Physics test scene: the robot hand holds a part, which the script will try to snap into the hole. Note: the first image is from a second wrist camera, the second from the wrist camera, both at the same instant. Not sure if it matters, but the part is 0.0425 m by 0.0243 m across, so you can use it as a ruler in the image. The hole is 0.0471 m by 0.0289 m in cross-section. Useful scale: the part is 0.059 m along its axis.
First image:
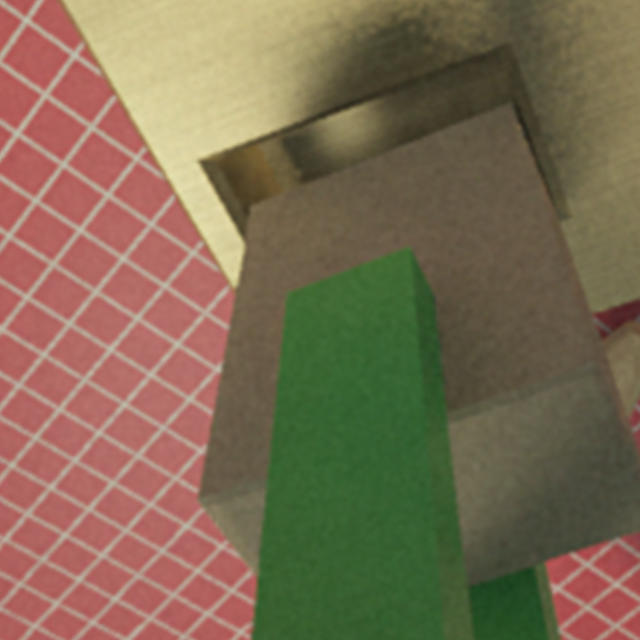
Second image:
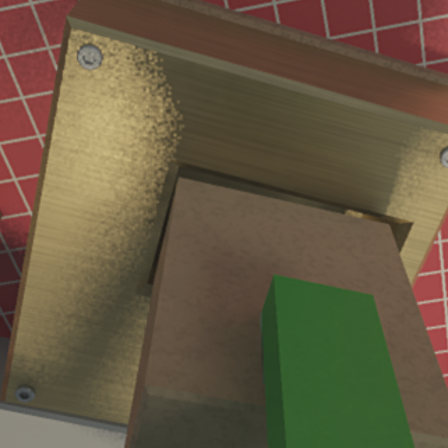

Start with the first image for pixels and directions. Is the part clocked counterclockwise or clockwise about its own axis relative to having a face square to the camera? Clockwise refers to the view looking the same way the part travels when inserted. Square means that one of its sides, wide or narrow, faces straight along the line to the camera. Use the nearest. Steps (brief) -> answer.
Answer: Across its leading end, its midline runs from x=291, y=261 to x=532, y=168
Square to the camera, that would run from x=278, y=227 to x=539, y=203
So it's rolled about 18° counterclockwise
Answer: Counterclockwise

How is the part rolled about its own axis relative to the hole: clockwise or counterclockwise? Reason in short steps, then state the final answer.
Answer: Across its leading end, its midline runs from x=291, y=261 to x=532, y=168
Matched to the hole, that would run from x=289, y=258 to x=533, y=171
So it's rolled about 2° counterclockwise
Answer: Counterclockwise

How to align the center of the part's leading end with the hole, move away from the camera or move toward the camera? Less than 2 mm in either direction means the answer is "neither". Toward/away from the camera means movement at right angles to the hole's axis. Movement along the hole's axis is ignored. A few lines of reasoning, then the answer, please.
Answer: The first image: leading end at x=409, y=215, hole at x=389, y=189
The second image: leading end at x=269, y=250, hole at x=272, y=258
Let g be the gap along the axis, d the offset away from the first image's camera, and s the offset to the right in the first image
s ≈ 2.8 mm
In the first image it looks 4.3 mm out along the axis: 0.5 g + 0.86 d - 0.02 s = 4.3
In the second image it looks -1.6 mm out along the axis: 0.54 g - 0.66 d - 0.52 s = -1.6
Solving: g = 3.5 mm, d = 3.1 mm
Answer: Toward

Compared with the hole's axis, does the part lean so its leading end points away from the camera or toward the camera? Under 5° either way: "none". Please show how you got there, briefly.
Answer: If it were straight, the part would be seen about 32° from end-on
It's seen about 32° from end-on
Its tail end leans 32 - 32 = 0°
Answer: none
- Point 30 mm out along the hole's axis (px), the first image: x=396, y=304
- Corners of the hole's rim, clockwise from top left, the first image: x=213, y=166, x=501, y=58, x=557, y=212, x=291, y=304
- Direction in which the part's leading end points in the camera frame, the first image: [-0.05, -0.49, 0.87]
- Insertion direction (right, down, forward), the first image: [-0.05, -0.49, 0.87]
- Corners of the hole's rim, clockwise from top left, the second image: x=178, y=171, x=401, y=227, x=353, y=335, x=146, y=289
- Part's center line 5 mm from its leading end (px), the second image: x=270, y=264
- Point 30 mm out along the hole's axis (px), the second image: x=278, y=351
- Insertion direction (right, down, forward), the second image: [-0.05, -0.49, 0.87]
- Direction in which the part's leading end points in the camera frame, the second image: [-0.05, -0.49, 0.87]
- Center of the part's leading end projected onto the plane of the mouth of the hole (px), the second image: x=269, y=242
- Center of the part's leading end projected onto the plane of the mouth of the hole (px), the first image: x=408, y=204

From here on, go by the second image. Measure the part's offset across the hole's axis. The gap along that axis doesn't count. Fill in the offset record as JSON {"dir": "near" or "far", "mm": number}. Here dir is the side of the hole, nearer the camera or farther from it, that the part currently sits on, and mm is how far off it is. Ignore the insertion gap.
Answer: {"dir": "near", "mm": 4.1}

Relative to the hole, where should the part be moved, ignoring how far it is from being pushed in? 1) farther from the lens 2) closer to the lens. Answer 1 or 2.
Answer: 1
